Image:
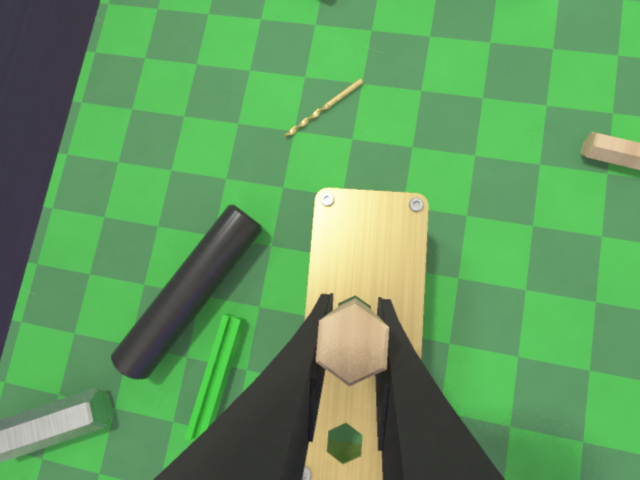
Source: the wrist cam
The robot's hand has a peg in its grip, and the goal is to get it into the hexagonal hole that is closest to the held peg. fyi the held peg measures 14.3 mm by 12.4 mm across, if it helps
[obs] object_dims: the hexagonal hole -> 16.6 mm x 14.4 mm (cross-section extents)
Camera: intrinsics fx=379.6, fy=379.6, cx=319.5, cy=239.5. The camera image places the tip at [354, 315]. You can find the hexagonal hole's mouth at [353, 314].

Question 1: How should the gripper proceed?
It's lined up and straight, so slide it straight in.
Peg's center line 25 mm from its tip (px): [354, 319]
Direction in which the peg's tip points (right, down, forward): [0.09, 0.14, 0.99]
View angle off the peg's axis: 3.2°
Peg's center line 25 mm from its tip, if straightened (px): [354, 319]
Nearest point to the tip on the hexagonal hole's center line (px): [353, 315]
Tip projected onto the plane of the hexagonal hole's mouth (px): [354, 314]
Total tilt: 0.1°
